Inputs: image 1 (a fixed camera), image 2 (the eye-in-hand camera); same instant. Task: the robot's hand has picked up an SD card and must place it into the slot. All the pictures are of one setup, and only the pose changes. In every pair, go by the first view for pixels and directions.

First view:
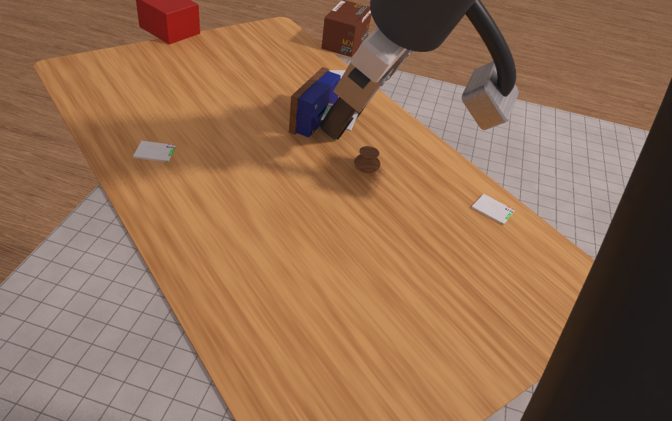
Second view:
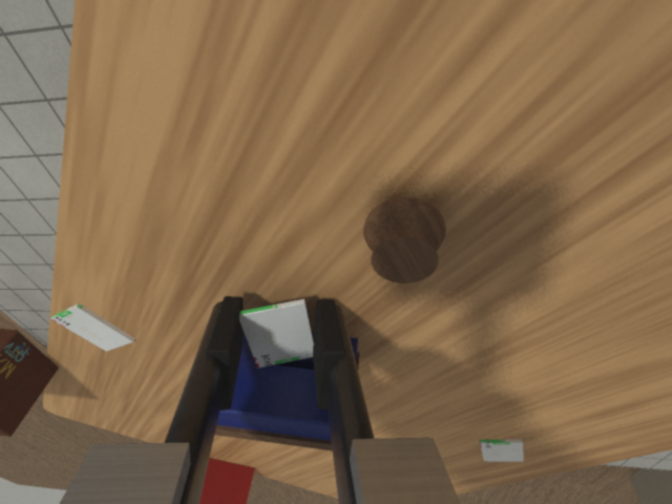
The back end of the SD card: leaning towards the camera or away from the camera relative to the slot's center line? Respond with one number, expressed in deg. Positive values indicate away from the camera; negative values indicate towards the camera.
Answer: 9
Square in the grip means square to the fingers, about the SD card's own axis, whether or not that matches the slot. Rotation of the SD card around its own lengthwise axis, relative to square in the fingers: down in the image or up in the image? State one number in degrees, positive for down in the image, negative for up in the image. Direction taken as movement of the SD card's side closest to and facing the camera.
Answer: 5
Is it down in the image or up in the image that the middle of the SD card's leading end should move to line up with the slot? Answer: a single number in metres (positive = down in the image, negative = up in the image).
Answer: -0.0001
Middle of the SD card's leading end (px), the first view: [324, 111]

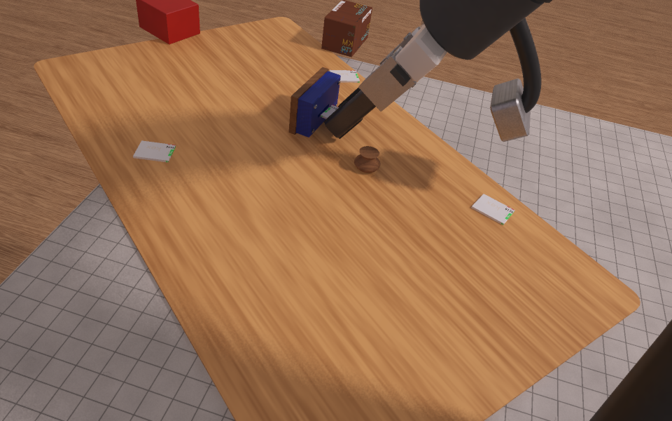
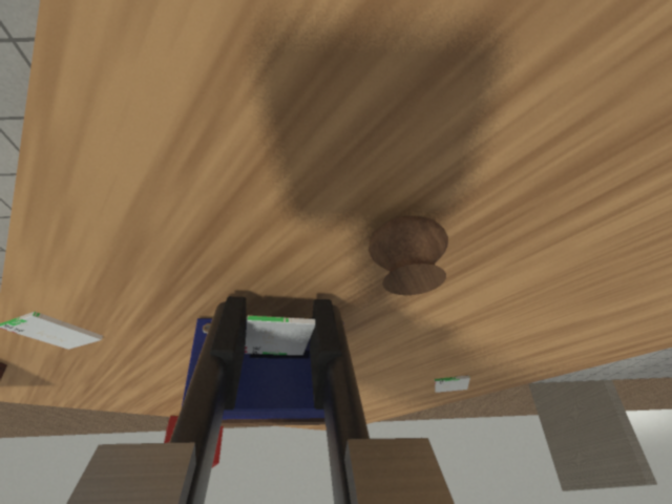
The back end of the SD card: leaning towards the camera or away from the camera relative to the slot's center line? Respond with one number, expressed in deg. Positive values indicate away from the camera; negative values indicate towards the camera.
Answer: -3
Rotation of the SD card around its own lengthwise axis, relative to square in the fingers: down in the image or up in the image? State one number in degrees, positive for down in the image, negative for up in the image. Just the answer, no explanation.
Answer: 0
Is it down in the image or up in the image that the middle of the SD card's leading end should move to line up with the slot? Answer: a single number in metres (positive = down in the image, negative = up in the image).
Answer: 0.0013
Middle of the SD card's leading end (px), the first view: [326, 110]
